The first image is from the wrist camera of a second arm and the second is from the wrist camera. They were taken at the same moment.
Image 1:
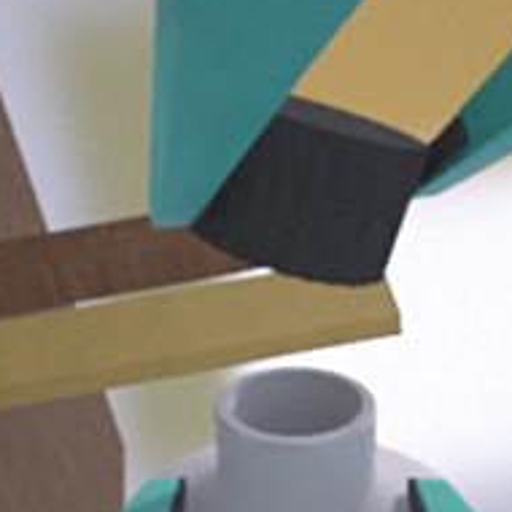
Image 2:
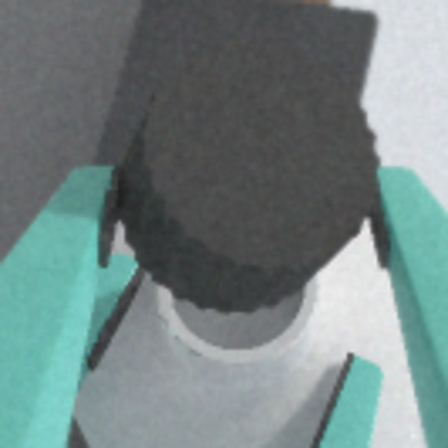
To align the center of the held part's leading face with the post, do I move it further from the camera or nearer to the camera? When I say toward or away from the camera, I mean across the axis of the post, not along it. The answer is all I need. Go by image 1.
nearer
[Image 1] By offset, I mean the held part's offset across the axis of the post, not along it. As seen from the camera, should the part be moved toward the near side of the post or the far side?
near
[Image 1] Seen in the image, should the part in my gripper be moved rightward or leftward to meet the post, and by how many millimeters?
Rightward, 2 mm
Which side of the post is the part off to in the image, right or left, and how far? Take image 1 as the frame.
Left, 2 mm
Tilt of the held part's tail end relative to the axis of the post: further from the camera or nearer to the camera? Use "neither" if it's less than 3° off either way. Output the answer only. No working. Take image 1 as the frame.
further
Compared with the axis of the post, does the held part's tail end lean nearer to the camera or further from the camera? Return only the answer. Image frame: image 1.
further
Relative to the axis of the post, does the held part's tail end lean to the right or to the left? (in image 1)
right
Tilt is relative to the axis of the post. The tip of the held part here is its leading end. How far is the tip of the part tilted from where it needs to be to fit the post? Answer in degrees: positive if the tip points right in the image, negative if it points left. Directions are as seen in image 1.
-17°
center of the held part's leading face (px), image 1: (285, 245)
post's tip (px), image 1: (296, 401)
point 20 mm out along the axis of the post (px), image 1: (295, 304)
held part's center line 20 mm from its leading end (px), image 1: (318, 135)
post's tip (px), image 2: (237, 281)
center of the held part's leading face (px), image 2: (224, 203)
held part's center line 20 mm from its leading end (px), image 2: (257, 157)
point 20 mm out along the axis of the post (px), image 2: (232, 240)
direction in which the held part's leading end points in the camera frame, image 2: [-0.20, 0.50, 0.84]
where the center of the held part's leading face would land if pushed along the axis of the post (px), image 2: (232, 270)
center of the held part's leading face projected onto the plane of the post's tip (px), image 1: (287, 397)
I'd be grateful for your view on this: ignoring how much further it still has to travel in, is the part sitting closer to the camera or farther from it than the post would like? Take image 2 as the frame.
farther
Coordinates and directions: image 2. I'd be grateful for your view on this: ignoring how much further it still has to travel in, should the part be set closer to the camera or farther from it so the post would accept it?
closer
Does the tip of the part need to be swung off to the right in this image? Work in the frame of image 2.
Yes.
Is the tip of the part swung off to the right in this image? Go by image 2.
No.
